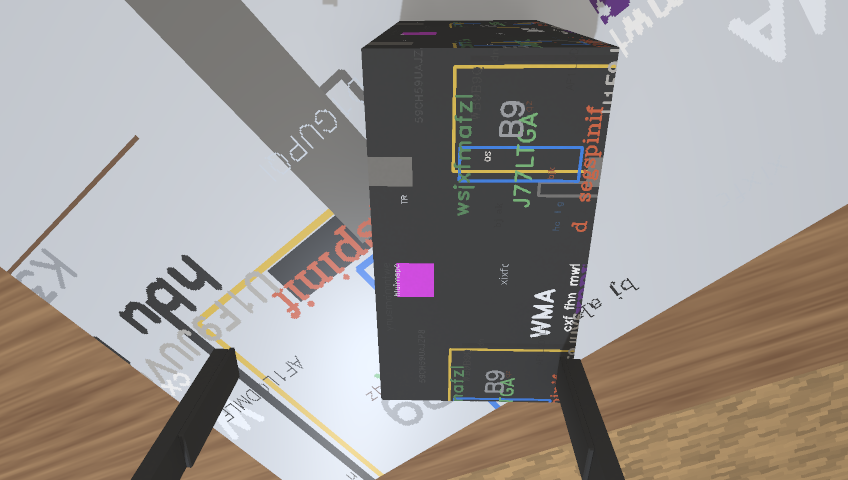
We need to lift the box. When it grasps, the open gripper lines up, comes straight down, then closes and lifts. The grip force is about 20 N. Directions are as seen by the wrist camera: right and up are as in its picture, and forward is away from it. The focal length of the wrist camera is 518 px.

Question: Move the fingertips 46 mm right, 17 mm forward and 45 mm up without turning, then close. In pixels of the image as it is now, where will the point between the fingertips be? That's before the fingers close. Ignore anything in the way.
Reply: [554, 198]

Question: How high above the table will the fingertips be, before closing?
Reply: 64 mm

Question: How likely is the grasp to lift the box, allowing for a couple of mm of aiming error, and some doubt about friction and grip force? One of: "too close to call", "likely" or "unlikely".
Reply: unlikely

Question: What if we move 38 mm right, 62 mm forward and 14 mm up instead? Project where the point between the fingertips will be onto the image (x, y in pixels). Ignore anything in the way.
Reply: [503, 289]

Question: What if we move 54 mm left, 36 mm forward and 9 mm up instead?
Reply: [237, 312]

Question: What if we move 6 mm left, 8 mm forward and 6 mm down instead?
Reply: [375, 379]

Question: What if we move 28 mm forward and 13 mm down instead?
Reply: [400, 387]
